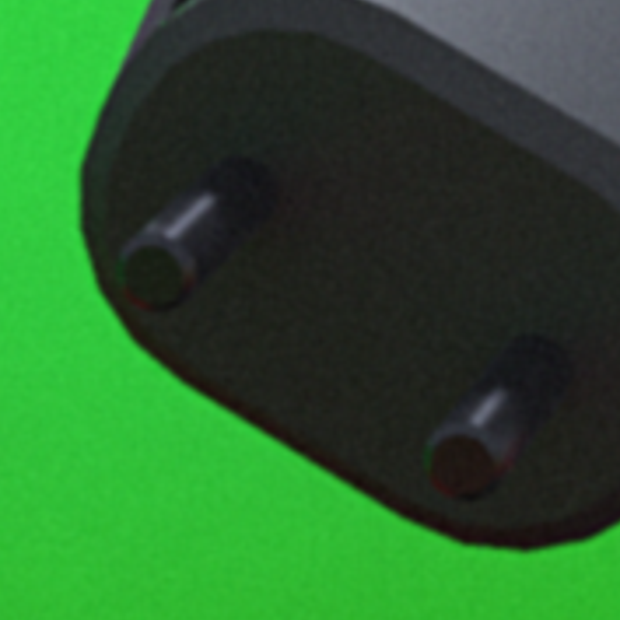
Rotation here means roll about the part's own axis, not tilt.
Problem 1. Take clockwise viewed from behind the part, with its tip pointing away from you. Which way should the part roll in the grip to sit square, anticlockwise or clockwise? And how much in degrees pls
30.6° clockwise
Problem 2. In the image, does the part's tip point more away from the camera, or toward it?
Toward
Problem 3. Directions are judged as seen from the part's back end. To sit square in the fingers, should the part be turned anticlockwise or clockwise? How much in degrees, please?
30.6° clockwise
